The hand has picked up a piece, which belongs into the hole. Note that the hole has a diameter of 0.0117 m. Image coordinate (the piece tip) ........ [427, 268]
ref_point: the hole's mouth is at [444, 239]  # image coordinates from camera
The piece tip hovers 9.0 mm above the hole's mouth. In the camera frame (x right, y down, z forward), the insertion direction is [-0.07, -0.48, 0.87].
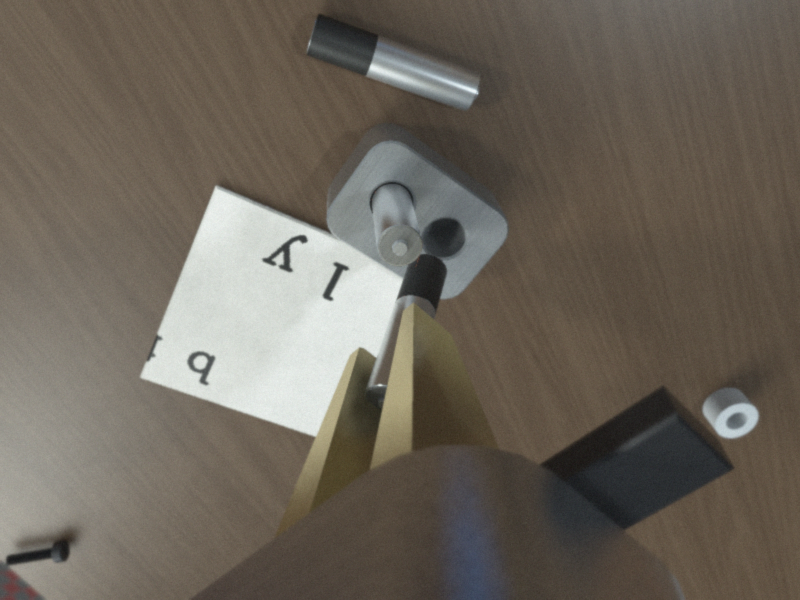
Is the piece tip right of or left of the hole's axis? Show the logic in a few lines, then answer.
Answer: Leading end at [427, 268], hole at [444, 239]
Gap along the axis ≈ 9.0 mm
Pushed straight in, it lands at [424, 253]
Its miss has a component of 24.0 px left
Scale that way ≈ 3.68 px/mm
Offset = 24.0 / 3.68 = 6.5 mm
=> left
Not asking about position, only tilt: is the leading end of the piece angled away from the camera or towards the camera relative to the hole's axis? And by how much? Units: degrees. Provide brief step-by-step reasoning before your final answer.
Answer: Leading end at [427, 268]
10 mm back along its center line: [419, 294]
If it were straight, that would be at [432, 285]
The difference has a component of 6.5 px away from the camera
At about 3.5 px/mm, that's 6.5 / 3.5 = 1.9 mm
Its tail end leans asin(1.9 / 10) = 11° that way, so its leading end points towards the camera
=> towards, 11°
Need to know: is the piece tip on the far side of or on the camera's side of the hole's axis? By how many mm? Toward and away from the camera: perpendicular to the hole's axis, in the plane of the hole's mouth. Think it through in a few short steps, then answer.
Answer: Leading end at [427, 268], hole at [444, 239]
Gap along the axis ≈ 9.0 mm
Pushed straight in, it lands at [424, 253]
Its miss has a component of 8.2 px away from the camera
Scale that way ≈ 3.32 px/mm
Offset = 8.2 / 3.32 = 2.5 mm
=> far side, 2.5 mm
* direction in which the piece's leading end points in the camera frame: [0.24, -0.70, 0.68]
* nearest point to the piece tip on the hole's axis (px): [449, 252]
